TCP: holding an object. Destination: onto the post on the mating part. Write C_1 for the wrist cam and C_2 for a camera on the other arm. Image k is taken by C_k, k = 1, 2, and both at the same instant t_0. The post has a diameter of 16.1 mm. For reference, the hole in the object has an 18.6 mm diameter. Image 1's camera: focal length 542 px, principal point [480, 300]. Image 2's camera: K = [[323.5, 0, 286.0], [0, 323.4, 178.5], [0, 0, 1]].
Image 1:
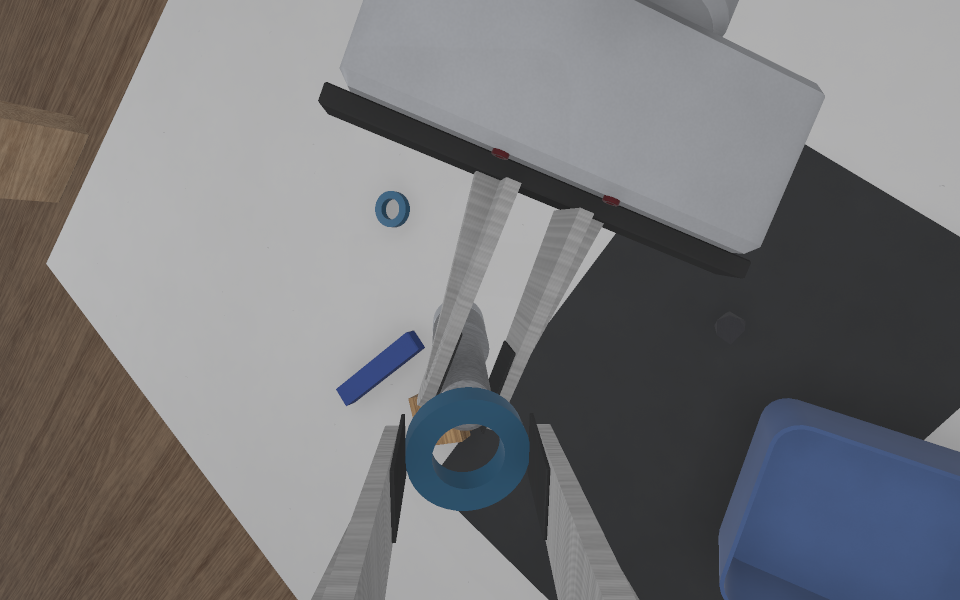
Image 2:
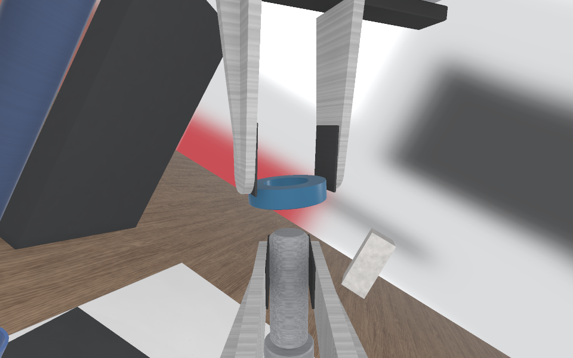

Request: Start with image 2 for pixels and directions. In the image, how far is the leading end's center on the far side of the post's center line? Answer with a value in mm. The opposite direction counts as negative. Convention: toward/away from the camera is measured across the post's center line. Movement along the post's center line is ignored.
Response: 3

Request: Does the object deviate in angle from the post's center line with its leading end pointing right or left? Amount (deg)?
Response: 4° right

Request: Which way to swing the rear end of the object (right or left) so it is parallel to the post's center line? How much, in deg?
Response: 4° right
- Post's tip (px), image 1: [465, 409]
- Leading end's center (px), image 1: [465, 441]
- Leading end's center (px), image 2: [287, 199]
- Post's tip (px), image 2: [289, 232]
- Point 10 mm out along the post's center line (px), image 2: [289, 208]
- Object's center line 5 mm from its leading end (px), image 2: [286, 187]
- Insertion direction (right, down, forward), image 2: [0.00, 0.99, 0.14]
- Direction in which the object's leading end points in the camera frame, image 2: [0.07, 0.98, 0.17]
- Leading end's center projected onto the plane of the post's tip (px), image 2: [287, 230]
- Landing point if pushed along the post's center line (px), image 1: [463, 418]

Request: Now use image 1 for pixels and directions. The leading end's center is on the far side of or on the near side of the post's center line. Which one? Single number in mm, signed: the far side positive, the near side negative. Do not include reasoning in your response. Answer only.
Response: 3
